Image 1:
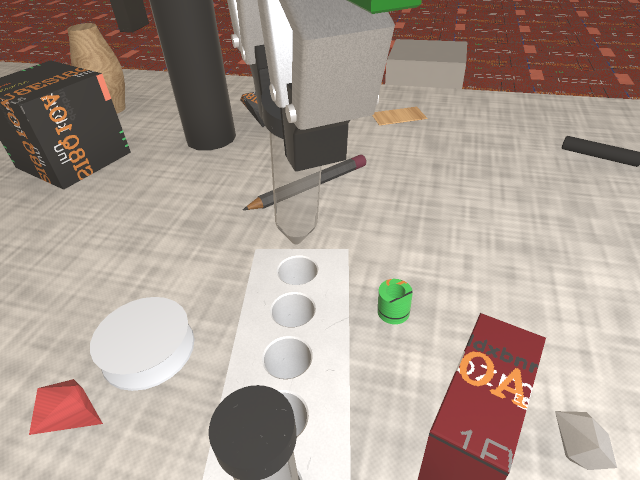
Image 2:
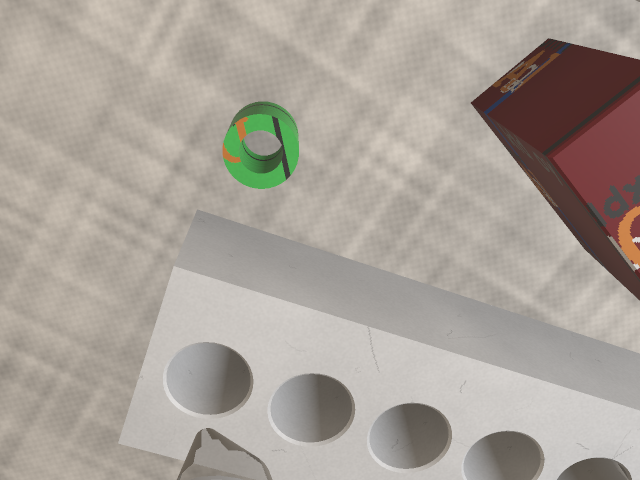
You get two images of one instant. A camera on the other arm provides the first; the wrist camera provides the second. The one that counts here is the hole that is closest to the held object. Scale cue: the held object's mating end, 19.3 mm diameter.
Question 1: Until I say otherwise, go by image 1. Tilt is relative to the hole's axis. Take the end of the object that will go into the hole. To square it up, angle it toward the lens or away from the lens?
Toward the lens
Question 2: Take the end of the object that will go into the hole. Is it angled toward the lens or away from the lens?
Away from the lens
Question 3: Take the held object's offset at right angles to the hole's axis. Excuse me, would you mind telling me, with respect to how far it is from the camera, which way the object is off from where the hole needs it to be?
Too near the camera
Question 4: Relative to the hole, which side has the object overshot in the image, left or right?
Right
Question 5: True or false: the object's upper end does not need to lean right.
true
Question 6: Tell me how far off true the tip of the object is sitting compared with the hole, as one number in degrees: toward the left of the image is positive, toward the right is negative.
3°
